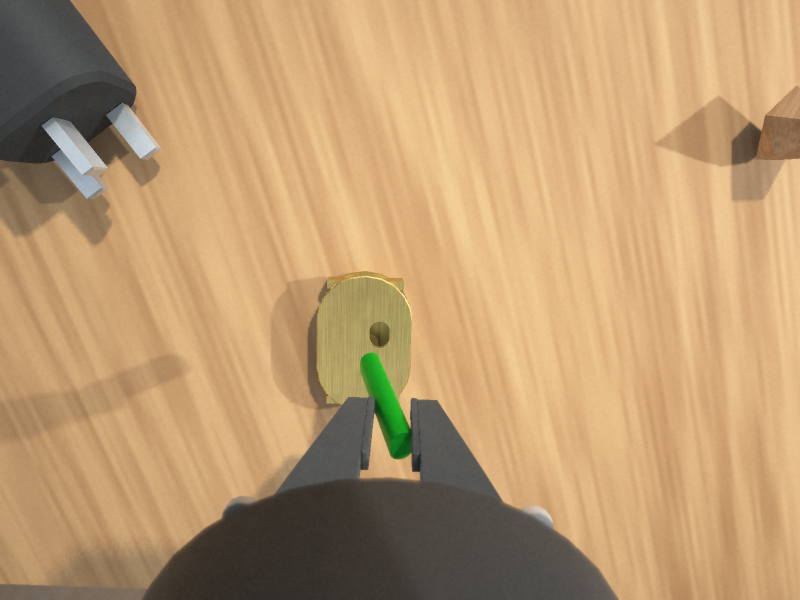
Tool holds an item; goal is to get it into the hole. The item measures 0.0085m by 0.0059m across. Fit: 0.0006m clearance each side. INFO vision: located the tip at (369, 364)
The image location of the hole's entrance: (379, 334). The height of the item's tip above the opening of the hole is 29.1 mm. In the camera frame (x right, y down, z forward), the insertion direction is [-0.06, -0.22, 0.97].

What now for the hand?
Tilt the item's tail end 13° left and 17° to the near side, pivoting on its tip. Shift the item 3.5 mm right. Then push it straight in.
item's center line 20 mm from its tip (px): (387, 408)
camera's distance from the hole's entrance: 17.3 cm
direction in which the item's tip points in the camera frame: [-0.28, -0.47, 0.84]
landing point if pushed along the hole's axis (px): (369, 336)
